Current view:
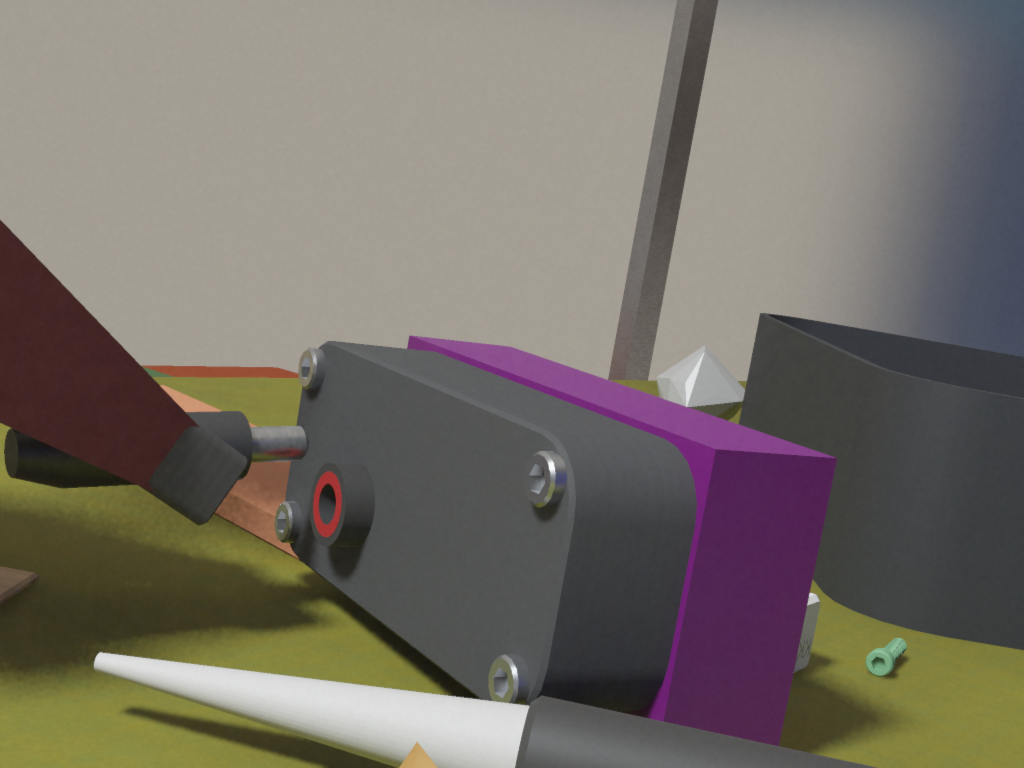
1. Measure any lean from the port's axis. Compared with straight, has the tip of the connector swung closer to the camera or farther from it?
farther

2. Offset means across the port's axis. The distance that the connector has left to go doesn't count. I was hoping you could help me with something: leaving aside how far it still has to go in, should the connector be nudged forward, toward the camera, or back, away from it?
forward

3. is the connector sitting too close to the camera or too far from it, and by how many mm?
too far from the camera, 8 mm

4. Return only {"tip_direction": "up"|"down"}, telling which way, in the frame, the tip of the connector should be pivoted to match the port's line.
{"tip_direction": "down"}

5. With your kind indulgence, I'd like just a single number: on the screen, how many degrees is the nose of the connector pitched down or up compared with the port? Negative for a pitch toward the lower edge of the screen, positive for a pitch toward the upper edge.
+5°

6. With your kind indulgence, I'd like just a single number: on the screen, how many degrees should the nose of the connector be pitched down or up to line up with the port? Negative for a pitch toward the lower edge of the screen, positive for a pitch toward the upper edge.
-5°

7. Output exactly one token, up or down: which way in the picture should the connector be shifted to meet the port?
down

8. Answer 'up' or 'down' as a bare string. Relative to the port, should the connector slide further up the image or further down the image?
down
